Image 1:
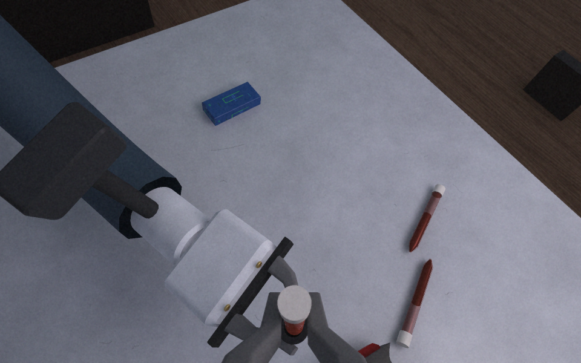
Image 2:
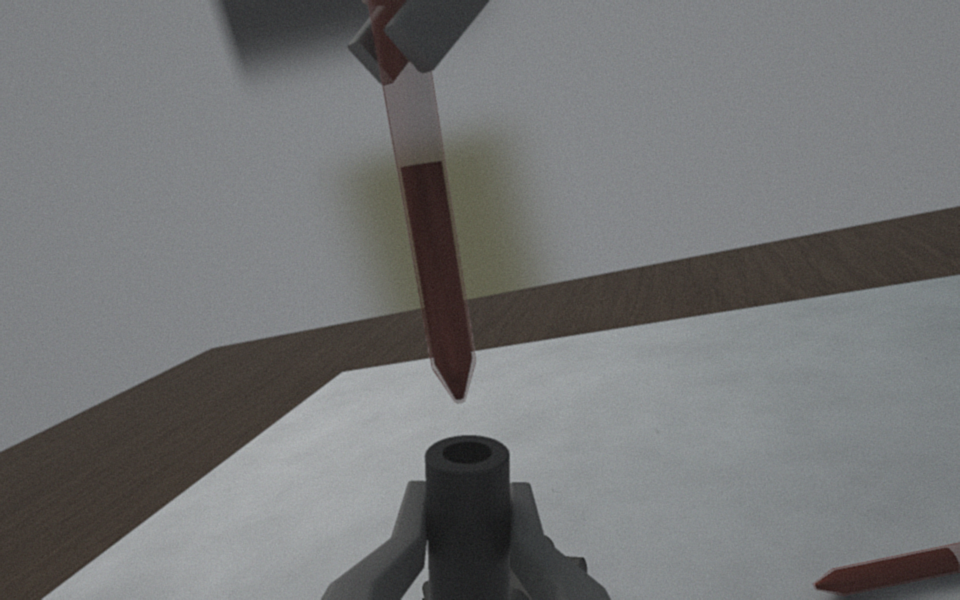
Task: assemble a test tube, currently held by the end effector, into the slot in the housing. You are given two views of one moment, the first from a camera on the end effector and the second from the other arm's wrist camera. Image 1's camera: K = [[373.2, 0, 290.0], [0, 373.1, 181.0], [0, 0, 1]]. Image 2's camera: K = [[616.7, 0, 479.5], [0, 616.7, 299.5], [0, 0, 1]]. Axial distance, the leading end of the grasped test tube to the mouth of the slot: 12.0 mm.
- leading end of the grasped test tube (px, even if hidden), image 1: (294, 326)
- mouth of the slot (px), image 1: (293, 327)
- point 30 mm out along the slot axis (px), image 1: (290, 330)
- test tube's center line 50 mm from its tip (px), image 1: (294, 316)
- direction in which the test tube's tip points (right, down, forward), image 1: [0.01, 0.44, 0.90]
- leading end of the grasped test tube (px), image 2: (460, 401)
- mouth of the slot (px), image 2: (467, 452)
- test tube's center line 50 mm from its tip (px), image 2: (422, 172)
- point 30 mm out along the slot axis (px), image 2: (465, 322)
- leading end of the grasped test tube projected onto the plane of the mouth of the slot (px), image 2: (461, 451)
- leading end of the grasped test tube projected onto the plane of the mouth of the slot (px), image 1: (295, 325)
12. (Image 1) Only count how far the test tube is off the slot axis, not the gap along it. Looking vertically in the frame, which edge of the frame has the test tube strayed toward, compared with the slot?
The top edge
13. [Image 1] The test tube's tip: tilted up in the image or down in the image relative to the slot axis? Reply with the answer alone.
down
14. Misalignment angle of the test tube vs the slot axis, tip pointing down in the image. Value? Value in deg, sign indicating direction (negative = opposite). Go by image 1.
7.7
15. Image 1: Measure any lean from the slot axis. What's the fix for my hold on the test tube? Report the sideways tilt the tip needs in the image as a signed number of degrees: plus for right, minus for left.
2.2°
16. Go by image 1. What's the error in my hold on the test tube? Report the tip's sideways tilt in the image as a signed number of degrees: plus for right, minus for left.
-2.2°
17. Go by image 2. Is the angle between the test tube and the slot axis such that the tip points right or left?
right
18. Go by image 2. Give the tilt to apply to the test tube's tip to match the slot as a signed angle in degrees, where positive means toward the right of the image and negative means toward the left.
-7.6°
